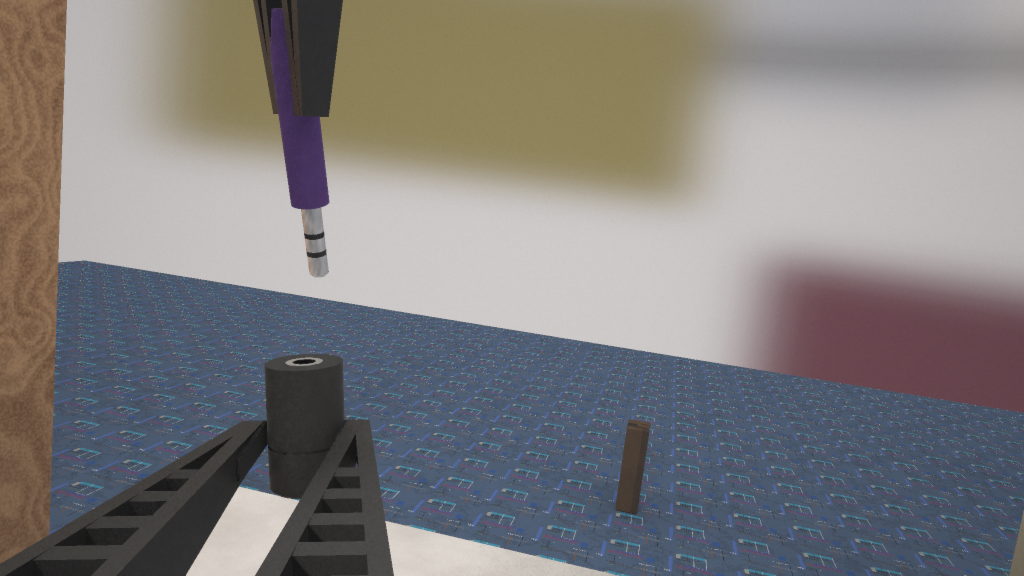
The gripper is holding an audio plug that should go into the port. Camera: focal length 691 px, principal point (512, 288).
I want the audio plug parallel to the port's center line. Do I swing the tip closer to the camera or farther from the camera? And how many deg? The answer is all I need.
closer, 18°
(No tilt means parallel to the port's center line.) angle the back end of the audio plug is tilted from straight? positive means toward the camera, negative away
+18°
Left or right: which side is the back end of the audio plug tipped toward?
Left
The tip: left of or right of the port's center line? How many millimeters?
right, 3.3 mm
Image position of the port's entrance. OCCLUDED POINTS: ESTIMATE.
(304, 361)
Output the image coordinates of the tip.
(319, 274)
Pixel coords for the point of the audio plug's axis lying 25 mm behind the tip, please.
(302, 141)
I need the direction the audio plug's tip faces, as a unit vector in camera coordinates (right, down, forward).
[-0.01, 0.90, 0.44]
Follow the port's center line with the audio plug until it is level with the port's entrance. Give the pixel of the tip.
(322, 360)
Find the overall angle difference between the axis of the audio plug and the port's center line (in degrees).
19°
